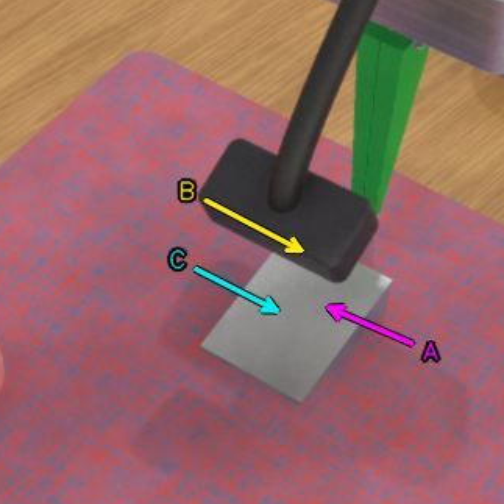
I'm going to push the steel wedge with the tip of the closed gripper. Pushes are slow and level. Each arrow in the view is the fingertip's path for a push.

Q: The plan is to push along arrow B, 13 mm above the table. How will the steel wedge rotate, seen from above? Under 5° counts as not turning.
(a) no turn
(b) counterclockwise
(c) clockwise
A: c
